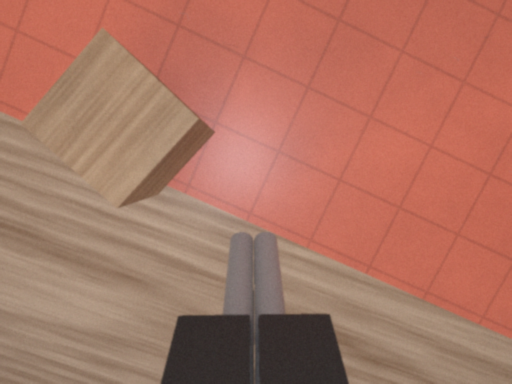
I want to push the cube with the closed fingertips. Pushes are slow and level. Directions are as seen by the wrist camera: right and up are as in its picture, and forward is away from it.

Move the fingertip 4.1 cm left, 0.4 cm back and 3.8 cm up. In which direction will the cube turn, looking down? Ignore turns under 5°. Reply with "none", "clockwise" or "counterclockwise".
none

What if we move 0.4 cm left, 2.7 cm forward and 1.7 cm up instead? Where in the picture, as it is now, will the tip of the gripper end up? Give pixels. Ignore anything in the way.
[246, 203]

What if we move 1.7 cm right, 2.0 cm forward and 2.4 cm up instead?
[288, 189]

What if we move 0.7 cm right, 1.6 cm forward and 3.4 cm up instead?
[269, 167]

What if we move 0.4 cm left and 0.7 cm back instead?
[244, 248]

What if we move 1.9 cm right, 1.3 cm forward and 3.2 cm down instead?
[293, 307]

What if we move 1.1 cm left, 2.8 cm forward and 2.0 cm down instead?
[232, 272]
